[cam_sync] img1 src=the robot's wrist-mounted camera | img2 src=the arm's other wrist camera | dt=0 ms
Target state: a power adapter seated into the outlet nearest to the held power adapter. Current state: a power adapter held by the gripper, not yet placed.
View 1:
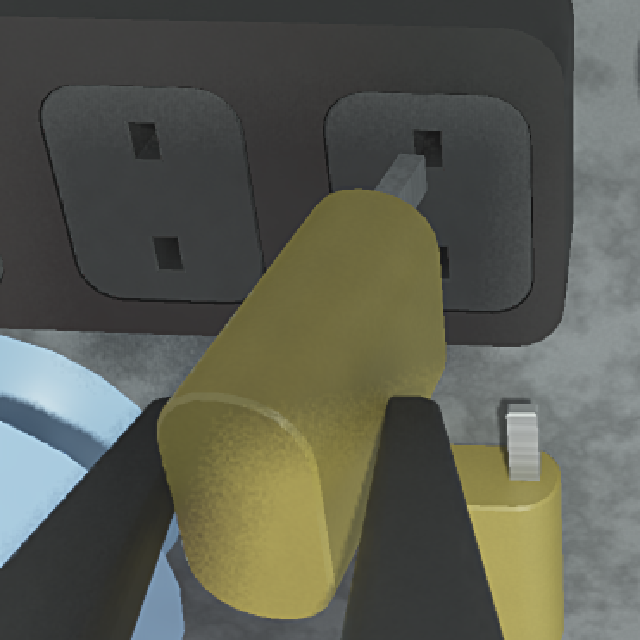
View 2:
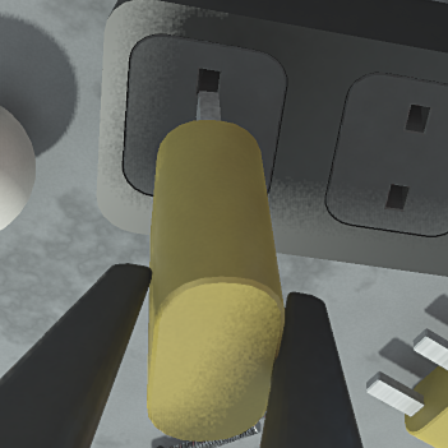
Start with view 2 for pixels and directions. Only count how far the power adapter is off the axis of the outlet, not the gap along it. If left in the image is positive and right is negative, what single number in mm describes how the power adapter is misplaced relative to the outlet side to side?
-0.9 mm
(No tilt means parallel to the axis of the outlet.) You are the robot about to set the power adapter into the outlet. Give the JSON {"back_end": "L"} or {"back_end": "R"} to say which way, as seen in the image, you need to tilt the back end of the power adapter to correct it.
{"back_end": "L"}
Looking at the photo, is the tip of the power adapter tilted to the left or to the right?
To the left.
